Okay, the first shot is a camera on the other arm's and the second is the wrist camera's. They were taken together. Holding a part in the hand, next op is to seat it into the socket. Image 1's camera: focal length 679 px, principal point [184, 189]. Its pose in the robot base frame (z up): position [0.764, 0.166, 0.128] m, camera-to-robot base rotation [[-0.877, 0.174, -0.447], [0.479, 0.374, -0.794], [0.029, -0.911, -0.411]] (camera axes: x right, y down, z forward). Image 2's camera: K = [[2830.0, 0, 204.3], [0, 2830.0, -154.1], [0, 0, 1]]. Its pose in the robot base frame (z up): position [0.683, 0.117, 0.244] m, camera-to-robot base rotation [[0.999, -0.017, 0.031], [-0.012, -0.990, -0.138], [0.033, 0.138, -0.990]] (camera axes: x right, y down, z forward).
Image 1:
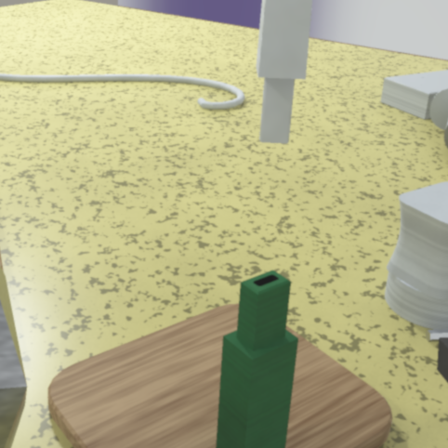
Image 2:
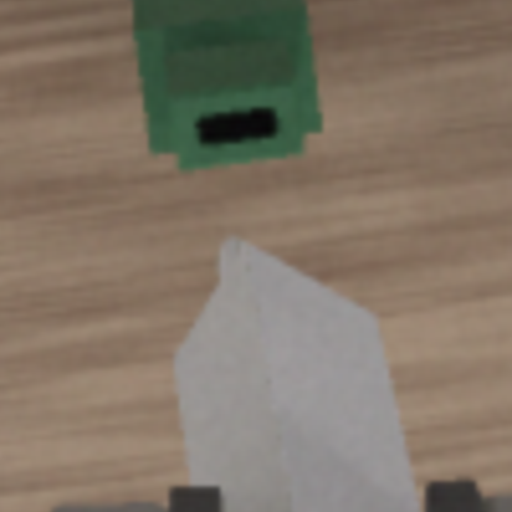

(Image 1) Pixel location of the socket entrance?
[266, 280]
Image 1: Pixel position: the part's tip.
[274, 141]
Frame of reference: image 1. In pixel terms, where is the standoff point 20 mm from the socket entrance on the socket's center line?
[274, 190]
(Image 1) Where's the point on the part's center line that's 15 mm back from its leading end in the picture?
[281, 61]
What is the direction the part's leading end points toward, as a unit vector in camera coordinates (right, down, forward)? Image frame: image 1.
[-0.03, 0.91, 0.41]
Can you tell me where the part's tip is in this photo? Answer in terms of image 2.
[261, 269]
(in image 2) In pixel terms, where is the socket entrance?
[237, 126]
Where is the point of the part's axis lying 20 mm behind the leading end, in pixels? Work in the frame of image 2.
[282, 380]
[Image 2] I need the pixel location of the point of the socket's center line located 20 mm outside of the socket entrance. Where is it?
[251, 203]
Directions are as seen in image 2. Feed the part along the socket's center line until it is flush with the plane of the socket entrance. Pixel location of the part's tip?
[238, 145]
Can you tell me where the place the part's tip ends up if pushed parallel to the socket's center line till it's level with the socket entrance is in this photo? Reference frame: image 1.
[261, 277]
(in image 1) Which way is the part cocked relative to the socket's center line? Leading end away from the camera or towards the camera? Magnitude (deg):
0.0°
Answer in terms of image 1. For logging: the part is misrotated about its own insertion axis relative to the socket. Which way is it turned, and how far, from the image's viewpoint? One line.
clockwise 38.1 degrees
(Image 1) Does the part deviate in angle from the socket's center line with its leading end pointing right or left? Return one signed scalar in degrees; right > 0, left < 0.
0.0
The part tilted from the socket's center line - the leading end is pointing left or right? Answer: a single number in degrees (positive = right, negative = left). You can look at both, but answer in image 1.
0.0
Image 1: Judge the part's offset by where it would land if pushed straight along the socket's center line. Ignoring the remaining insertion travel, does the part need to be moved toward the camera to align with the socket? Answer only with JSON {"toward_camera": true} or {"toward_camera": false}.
{"toward_camera": true}
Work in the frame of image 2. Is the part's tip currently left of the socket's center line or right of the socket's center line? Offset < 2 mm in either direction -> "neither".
neither
